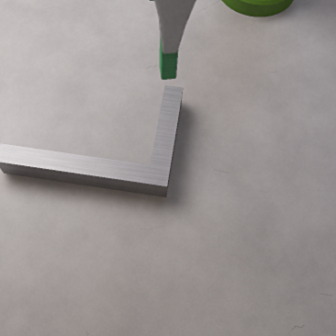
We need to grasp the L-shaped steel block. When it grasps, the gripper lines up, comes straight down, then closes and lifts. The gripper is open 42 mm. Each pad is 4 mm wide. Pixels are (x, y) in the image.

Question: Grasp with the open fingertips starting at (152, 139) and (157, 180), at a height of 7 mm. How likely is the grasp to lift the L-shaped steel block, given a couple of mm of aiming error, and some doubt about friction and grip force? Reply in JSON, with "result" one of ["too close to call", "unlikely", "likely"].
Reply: {"result": "unlikely"}
